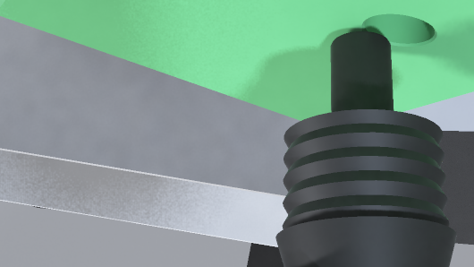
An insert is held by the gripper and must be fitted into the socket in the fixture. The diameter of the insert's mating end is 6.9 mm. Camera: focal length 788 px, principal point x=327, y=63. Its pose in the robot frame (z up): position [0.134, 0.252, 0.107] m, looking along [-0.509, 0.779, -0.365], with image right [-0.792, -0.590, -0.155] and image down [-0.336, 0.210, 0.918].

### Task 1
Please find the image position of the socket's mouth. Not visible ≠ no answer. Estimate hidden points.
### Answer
x=399, y=30

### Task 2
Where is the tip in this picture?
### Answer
x=360, y=44

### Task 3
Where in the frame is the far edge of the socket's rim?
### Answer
x=396, y=44

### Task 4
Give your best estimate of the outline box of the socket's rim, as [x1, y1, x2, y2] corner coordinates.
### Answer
[364, 15, 434, 45]

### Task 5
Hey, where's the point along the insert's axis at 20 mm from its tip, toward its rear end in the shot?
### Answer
x=365, y=218

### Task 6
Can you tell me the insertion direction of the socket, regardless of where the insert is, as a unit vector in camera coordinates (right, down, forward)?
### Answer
[0.16, -0.92, 0.37]

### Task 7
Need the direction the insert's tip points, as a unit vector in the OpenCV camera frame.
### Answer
[-0.01, -0.91, 0.42]

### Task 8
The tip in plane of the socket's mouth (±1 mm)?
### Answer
yes

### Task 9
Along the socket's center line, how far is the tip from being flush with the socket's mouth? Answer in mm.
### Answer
0.9 mm

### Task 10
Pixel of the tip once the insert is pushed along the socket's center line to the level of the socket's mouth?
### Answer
x=361, y=36

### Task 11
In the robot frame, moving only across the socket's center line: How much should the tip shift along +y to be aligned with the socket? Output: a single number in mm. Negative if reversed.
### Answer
-4.9

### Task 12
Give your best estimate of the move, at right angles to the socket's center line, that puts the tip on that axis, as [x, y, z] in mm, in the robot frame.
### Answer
[-1.4, -4.9, 0.0]

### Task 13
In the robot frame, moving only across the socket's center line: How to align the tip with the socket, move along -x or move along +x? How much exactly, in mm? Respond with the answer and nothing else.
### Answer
-x, 1.4 mm

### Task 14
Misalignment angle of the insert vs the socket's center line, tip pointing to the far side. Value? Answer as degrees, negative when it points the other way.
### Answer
3.3

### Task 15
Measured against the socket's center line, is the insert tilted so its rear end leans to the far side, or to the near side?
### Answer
near side

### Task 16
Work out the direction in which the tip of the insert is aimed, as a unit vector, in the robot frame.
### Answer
[0.10, 0.14, -0.99]

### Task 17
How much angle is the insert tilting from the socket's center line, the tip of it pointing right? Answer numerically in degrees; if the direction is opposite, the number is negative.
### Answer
-9.3

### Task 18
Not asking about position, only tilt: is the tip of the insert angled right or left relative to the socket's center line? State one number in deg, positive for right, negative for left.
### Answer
-9.3

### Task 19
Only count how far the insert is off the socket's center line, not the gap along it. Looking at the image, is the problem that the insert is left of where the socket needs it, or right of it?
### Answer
It's left of it.

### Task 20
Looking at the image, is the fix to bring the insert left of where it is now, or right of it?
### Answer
The fix is to bring it right.

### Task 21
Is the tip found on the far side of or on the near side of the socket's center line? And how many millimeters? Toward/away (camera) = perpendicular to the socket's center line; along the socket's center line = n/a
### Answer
far side, 3.0 mm

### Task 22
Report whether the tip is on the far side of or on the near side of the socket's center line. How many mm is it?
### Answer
far side, 3.0 mm

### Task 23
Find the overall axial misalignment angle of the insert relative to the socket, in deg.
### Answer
9.9°
